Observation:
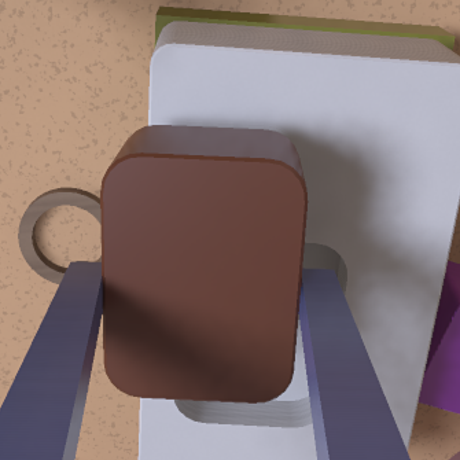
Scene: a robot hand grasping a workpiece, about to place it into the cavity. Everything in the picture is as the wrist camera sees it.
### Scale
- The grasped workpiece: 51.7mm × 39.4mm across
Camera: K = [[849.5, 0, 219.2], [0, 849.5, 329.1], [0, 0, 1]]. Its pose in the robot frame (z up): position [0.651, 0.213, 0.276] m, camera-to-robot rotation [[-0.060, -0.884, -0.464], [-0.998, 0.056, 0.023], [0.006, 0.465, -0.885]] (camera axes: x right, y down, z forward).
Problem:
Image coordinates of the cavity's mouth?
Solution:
(257, 338)
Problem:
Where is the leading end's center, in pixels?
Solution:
(208, 240)
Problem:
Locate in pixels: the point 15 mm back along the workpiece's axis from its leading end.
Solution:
(204, 262)
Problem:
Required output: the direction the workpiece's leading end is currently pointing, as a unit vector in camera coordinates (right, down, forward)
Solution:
[0.03, -0.40, 0.91]
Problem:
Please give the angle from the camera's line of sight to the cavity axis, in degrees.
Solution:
28
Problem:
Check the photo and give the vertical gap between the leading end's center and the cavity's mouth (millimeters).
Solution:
10.9
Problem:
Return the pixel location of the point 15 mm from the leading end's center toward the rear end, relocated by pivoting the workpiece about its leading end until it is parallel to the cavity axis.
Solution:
(207, 266)
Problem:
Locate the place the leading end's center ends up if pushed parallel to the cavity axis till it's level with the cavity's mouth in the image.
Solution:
(208, 223)
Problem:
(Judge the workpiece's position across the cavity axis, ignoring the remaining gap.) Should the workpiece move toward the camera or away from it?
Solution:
away
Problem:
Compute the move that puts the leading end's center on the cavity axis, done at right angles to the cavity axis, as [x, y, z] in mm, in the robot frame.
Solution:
[-32.0, -10.5, 0.0]
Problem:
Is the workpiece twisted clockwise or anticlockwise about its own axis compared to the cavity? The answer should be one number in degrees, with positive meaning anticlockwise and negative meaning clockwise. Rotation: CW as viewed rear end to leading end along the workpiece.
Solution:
+2
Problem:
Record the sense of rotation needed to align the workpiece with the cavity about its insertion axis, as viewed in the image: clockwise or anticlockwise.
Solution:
clockwise
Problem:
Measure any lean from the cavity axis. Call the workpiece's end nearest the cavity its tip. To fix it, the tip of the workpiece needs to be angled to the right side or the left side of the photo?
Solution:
It needs to be angled to the left side.
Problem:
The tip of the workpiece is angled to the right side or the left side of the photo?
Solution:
It is angled to the right side.
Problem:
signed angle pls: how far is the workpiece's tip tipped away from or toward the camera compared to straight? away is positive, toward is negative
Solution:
+4°
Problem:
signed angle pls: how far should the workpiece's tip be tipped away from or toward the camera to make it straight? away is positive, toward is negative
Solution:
-4°
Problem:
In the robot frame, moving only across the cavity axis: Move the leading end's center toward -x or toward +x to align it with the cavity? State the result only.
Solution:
-x
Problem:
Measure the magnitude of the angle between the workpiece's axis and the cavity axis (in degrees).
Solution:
4
